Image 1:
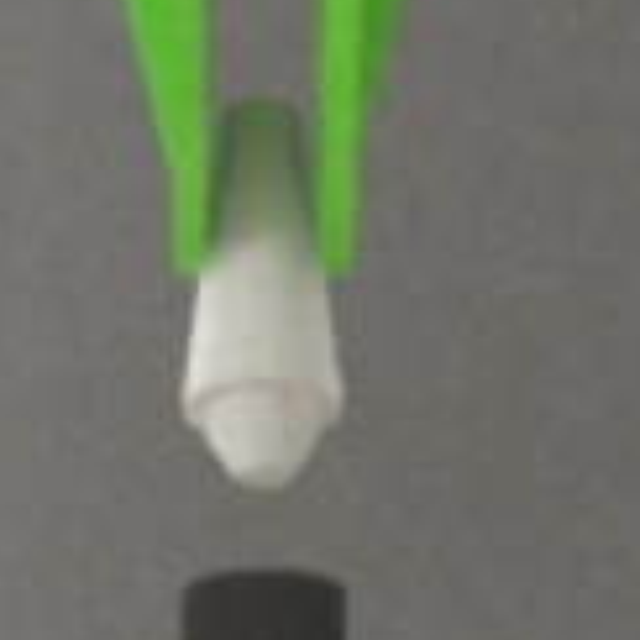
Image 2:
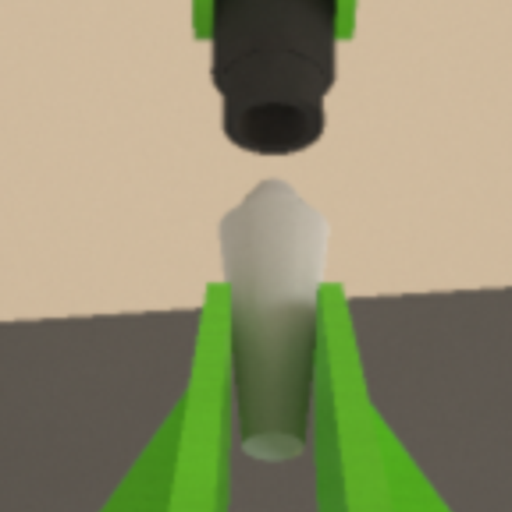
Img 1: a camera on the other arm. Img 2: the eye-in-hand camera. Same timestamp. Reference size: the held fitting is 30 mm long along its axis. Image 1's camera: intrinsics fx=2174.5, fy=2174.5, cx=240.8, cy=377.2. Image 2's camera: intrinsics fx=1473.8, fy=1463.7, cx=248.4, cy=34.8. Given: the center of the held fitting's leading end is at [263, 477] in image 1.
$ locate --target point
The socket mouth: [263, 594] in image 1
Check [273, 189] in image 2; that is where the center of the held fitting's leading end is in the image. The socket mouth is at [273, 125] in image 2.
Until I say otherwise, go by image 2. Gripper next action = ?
It's lined up and straight, so slide it straight in.
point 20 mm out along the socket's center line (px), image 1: [262, 333]
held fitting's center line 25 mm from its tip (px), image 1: [261, 169]
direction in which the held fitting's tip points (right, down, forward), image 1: [0.00, 0.92, -0.40]
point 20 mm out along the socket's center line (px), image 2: [273, 279]
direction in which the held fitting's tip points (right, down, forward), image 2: [0.01, -0.76, 0.66]
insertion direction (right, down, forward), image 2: [0.01, -0.76, 0.66]
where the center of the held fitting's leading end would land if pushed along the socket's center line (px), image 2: [273, 125]
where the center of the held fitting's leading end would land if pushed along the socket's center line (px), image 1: [263, 594]
